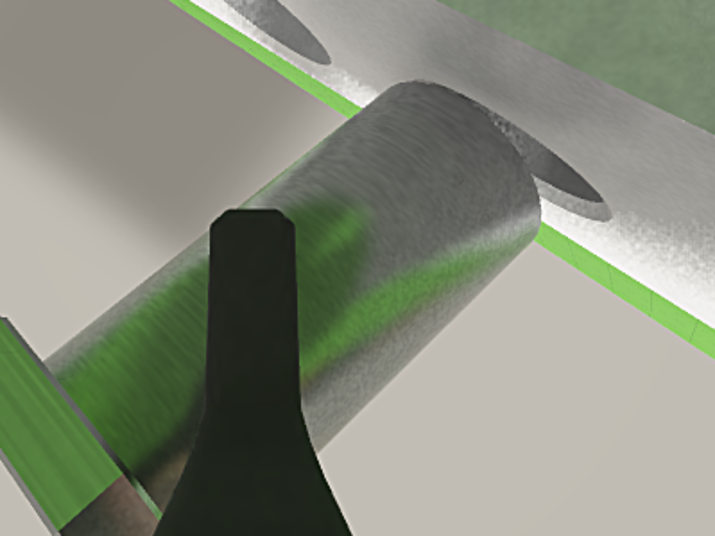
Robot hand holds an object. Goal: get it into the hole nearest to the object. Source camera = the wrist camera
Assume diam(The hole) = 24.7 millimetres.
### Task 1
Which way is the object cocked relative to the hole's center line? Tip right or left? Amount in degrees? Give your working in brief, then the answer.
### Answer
Tip at (451, 169)
50 mm back along its center line: (109, 471)
If it were straight, that would be at (194, 506)
The difference has a component of 74.3 px left
At about 9.51 px/mm, that's 74.3 / 9.51 = 7.8 mm
Its tail end leans asin(7.8 / 50) = 9° that way, so its tip points right
Final answer: 9° right
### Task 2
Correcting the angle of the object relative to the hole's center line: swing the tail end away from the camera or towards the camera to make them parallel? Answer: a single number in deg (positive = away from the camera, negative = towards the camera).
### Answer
+25
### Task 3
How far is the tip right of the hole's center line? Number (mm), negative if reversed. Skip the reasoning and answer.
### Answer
-3.7
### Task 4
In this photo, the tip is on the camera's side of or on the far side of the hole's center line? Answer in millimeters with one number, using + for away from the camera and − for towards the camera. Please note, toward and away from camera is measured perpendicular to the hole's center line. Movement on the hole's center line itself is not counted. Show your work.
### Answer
Tip at (451, 169), hole at (505, 151)
Gap along the axis ≈ 6.1 mm
Pushed straight in, it lands at (482, 128)
Its miss has a component of 5.4 px towards the camera
Scale that way ≈ 1.69 px/mm
Offset = 5.4 / 1.69 = 3.2 mm
Final answer: -3.2
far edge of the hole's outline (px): (493, 164)
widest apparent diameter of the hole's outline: 212 px
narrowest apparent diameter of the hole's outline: 41 px
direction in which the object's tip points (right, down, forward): [0.74, -0.57, 0.36]
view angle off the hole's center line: 79°
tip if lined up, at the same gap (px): (474, 191)
